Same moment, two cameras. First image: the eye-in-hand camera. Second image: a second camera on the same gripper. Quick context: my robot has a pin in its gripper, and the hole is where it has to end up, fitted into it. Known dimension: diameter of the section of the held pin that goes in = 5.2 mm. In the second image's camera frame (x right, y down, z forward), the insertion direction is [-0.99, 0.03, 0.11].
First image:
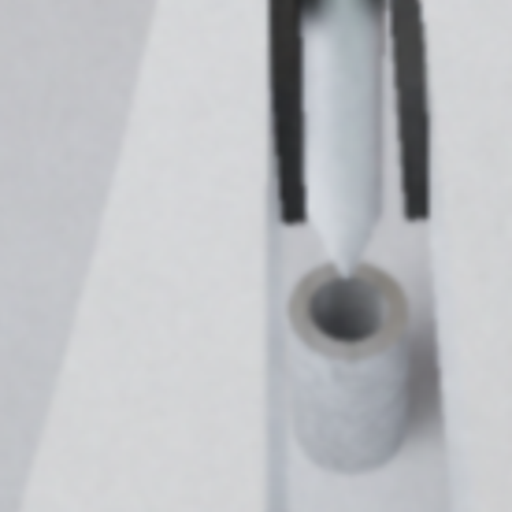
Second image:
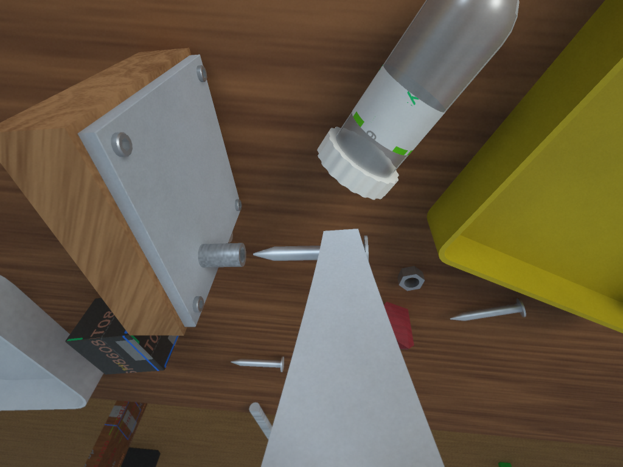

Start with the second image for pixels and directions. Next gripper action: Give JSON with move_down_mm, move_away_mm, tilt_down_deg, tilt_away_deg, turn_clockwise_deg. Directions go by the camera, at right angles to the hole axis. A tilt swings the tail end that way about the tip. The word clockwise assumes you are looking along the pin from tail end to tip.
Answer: {"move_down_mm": 0.1, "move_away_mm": 0.0, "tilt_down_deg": 0, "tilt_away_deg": 0, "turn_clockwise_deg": 0}
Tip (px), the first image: [346, 273]
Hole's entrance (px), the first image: [348, 309]
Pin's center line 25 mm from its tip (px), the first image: [343, 34]
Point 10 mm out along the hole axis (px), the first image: [347, 223]
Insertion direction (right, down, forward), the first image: [0.07, 0.75, 0.66]
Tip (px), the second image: [253, 254]
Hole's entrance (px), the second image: [242, 254]
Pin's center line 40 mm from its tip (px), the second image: [363, 251]
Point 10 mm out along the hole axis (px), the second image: [269, 254]
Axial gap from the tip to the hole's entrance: 4 mm
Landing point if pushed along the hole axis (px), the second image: [242, 254]
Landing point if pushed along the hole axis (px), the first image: [347, 308]
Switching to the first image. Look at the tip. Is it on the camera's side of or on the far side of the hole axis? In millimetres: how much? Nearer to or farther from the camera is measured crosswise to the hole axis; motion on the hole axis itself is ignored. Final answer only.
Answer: 0 mm
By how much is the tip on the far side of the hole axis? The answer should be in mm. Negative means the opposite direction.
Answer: 0
